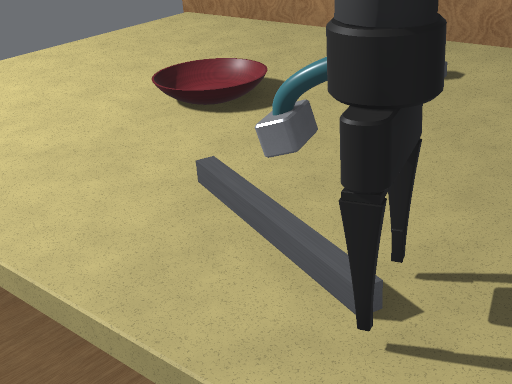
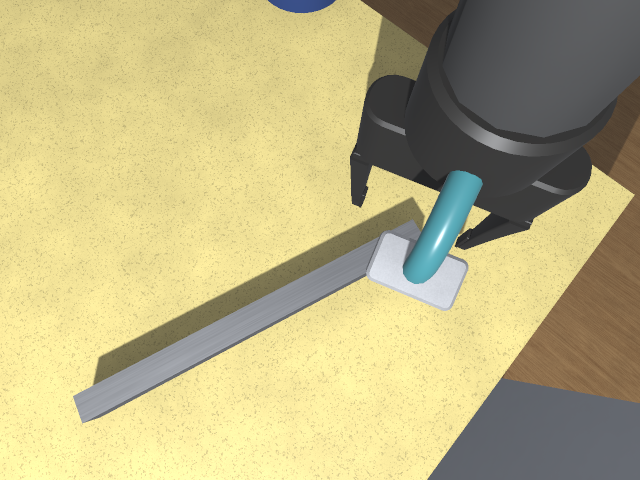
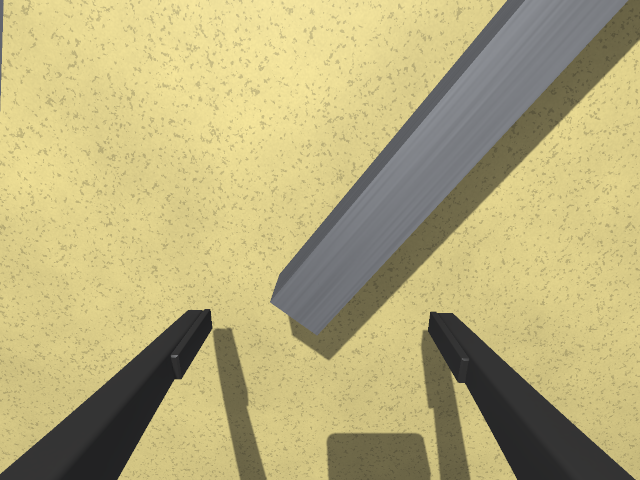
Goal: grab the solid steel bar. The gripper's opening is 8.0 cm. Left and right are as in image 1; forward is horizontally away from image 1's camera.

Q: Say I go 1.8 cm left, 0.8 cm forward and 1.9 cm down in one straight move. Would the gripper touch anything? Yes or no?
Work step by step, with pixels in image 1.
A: Path of the gripper's tip: (382, 291) to (354, 308)
Height above the table: 1.4 cm to -0.5 cm
After 2.0 cm, a finger hits the table at (381, 275).
Answer: Yes
